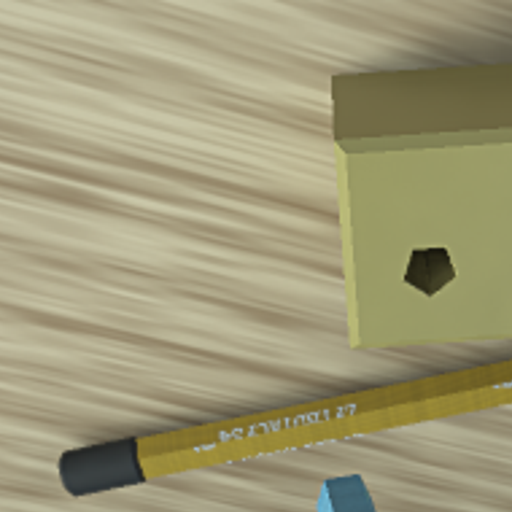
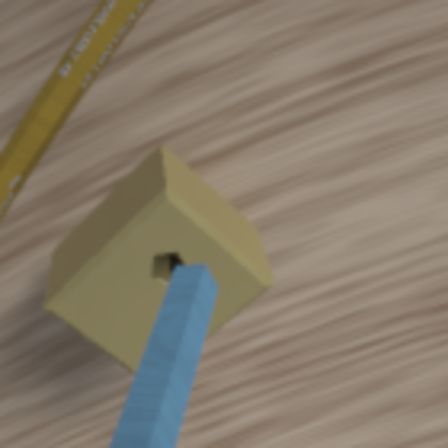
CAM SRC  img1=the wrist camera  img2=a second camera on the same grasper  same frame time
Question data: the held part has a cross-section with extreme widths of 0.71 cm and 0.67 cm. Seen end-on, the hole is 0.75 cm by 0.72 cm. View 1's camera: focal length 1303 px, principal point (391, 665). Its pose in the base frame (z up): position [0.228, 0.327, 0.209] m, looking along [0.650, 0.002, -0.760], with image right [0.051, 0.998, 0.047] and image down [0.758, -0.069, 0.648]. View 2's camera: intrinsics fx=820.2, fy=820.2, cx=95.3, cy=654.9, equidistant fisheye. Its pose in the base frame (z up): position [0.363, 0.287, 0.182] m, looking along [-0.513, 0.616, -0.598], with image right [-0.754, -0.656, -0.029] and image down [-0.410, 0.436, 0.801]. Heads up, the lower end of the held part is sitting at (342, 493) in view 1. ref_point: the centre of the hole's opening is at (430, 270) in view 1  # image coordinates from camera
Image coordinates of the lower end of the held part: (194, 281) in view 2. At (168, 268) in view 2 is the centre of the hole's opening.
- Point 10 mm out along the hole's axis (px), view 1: (435, 300)
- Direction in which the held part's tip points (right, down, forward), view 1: [-0.21, -0.73, 0.65]
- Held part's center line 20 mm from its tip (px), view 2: (171, 350)
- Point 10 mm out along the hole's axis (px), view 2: (170, 290)
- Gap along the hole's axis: 40 mm
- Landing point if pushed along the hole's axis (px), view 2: (179, 188)
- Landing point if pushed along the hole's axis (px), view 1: (337, 344)

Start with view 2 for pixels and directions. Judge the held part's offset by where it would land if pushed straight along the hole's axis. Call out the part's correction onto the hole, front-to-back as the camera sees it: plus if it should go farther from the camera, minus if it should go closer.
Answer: +17 mm

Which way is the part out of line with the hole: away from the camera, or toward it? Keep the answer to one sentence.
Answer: It is out of line toward the camera.

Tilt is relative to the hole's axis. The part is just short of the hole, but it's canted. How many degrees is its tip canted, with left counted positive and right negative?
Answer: -12°

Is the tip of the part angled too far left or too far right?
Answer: Too far right
